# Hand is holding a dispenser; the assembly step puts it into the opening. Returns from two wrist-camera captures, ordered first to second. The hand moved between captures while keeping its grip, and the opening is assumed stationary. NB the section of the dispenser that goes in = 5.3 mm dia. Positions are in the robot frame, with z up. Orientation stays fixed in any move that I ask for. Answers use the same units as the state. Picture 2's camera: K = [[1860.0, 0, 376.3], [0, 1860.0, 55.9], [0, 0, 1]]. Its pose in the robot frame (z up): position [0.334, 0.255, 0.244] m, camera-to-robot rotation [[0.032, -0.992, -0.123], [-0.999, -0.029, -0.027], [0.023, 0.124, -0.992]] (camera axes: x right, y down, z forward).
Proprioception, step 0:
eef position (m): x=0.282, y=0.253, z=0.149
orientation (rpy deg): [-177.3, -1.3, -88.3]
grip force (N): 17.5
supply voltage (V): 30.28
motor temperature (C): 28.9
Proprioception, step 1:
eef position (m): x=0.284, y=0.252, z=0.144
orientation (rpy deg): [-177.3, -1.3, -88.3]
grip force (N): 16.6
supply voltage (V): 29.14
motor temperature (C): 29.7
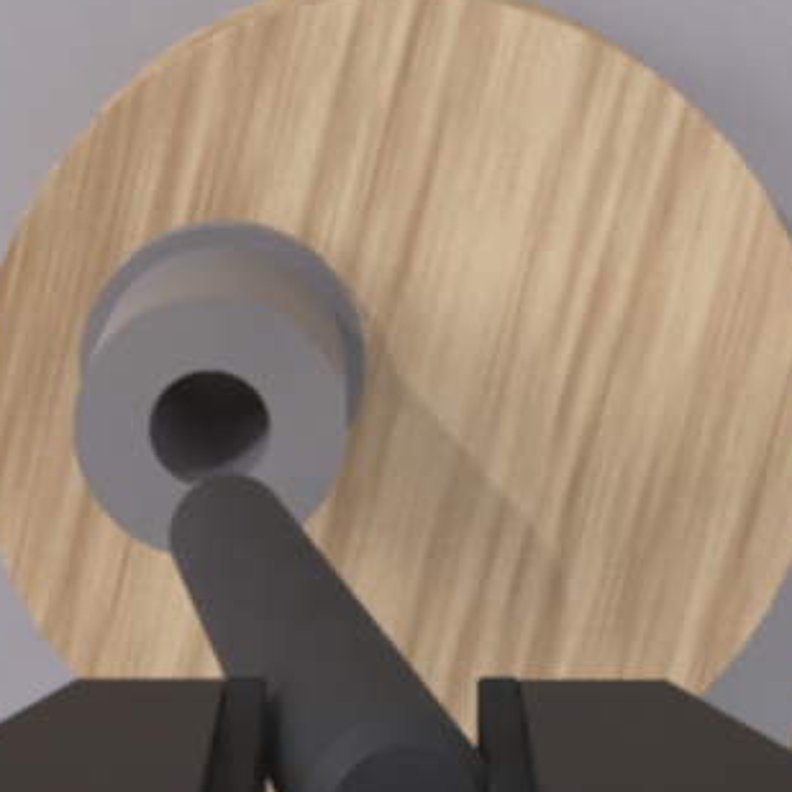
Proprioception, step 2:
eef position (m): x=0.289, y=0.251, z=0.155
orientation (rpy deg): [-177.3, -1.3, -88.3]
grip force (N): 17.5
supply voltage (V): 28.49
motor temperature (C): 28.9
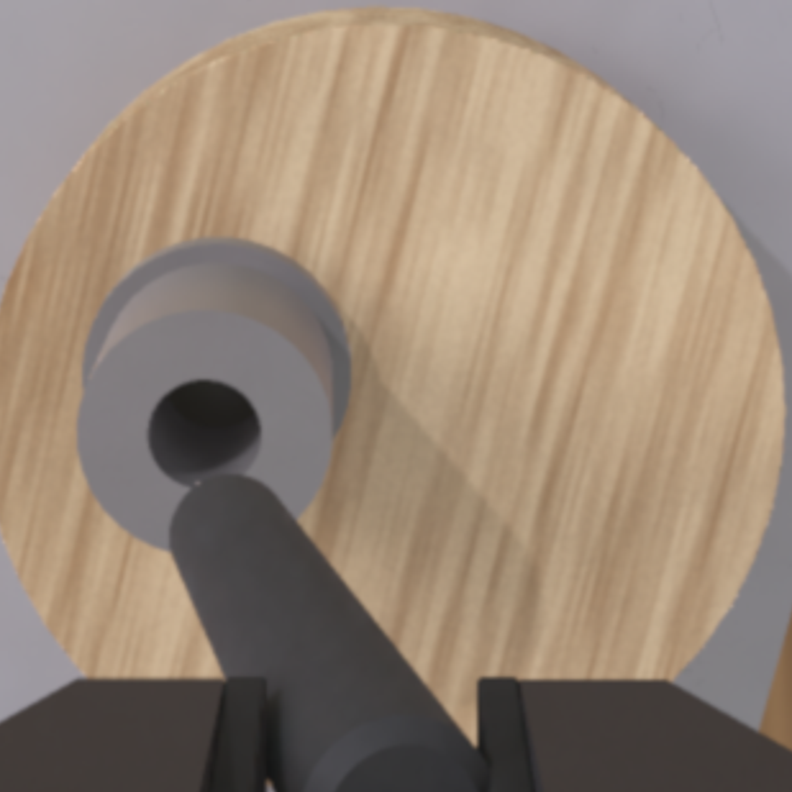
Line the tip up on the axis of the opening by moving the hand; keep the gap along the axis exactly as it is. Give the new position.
x=0.289, y=0.252, z=0.155
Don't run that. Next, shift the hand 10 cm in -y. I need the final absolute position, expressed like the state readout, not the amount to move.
x=0.289, y=0.151, z=0.155
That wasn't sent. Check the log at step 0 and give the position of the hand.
x=0.282, y=0.253, z=0.149
